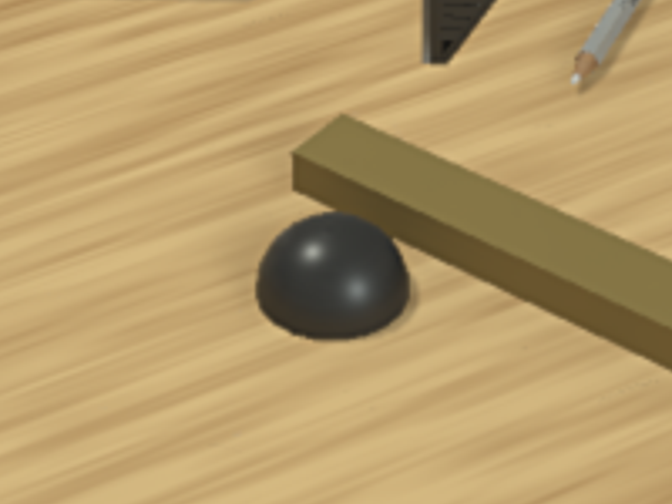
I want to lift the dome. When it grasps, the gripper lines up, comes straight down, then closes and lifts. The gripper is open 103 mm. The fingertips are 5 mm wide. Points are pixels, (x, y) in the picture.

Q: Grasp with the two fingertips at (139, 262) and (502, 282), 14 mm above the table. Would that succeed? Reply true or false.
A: false
